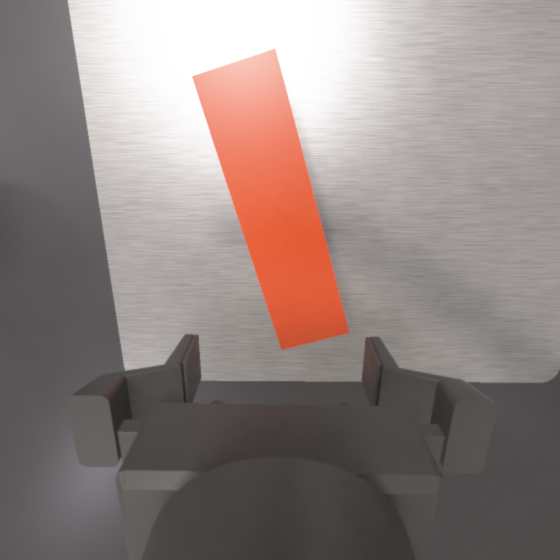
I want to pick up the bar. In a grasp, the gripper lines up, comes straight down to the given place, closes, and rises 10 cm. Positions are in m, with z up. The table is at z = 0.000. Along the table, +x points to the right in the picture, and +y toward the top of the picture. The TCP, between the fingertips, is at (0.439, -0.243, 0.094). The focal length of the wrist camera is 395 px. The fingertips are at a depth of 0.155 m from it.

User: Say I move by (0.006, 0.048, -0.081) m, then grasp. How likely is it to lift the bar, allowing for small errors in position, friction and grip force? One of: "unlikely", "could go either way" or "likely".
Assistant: could go either way

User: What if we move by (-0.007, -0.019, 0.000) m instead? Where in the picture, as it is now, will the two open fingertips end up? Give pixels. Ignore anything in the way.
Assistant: (186, 397) and (343, 400)

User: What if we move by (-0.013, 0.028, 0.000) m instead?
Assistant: (160, 289) and (334, 291)

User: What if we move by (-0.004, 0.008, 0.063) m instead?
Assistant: (125, 465) and (397, 469)

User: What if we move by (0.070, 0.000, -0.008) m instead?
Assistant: (373, 346) and (529, 348)
